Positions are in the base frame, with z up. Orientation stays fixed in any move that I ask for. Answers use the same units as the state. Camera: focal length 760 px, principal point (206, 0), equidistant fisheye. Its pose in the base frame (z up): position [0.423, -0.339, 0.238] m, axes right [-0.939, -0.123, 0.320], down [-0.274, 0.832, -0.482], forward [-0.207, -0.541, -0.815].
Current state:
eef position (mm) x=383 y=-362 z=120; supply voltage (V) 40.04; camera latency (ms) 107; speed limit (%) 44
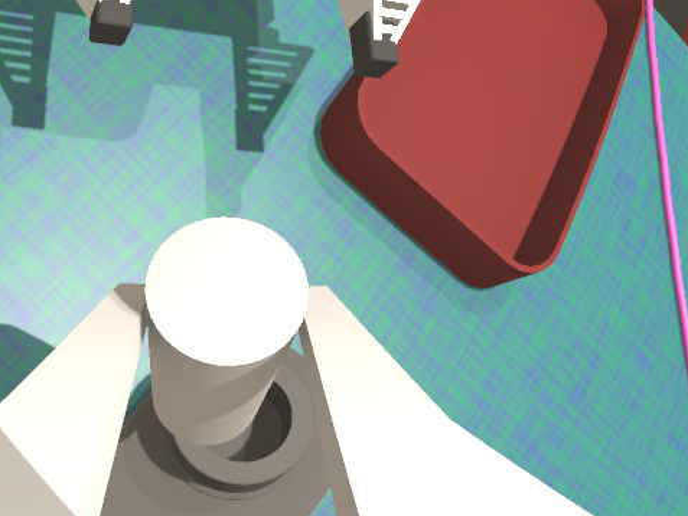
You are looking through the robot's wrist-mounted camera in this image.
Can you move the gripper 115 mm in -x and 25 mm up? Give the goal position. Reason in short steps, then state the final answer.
Now at x=383 y=-362 z=120
Move by x=-115 y=0 z=25
x: 383 - 115 = 268
y: -362 + 0 = -362
z: 120 + 25 = 145
Answer: x=268 y=-362 z=145
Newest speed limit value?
44%
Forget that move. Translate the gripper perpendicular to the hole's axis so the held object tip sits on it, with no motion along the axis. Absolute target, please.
x=372 y=-367 z=123
